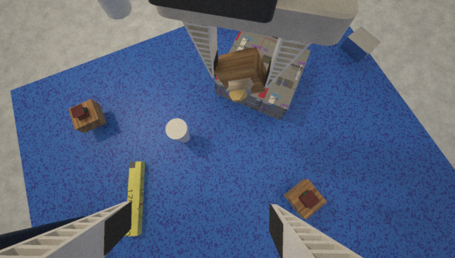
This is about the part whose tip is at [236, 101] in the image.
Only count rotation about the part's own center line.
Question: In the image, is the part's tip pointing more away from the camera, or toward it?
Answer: toward
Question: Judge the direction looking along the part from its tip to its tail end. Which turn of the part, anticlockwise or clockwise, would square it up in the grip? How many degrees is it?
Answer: 28.9° clockwise
